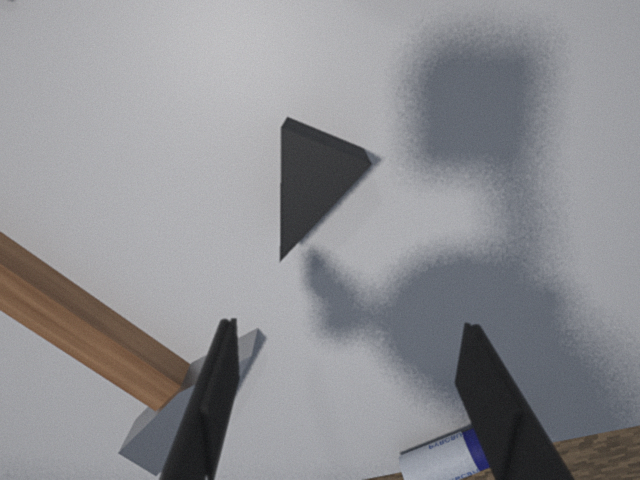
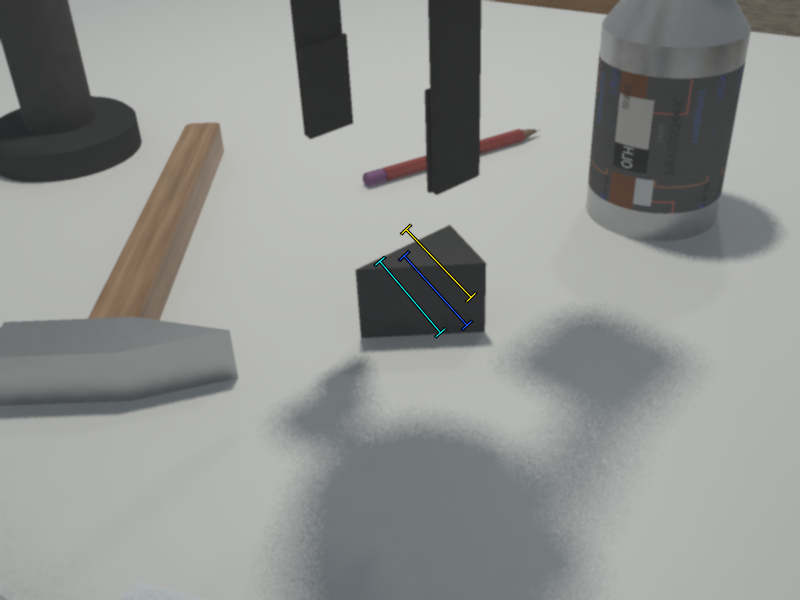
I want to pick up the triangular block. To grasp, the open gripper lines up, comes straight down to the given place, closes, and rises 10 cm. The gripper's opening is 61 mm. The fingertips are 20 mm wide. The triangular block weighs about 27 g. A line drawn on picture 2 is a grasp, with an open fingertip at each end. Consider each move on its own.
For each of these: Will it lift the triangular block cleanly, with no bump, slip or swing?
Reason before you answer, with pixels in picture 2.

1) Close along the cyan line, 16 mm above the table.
Open fingertips: [379, 261] and [440, 332]
Way in: clear.
The fingers overlap it by 18 mm from their tips.
Width at the pads: 22 mm
Once gripped, the pads press on it about 20° from head-on.
Weight: about 27 g
Center of mass: [431, 286], 10 mm horizontally from the middle of where it's gripped
The pads can hold that.
Answer: Yes.

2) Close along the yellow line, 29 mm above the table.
Open fingertips: [406, 229] and [471, 297]
Way in: clear.
The fingers overlap it by 5 mm from their tips.
Width at the pads: 31 mm
Once gripped, the pads press on it about 20° from head-on.
Weight: about 27 g
Center of mass: [431, 286], 3 mm horizontally from the middle of where it's gripped
The pads can hold that.
Answer: Yes.
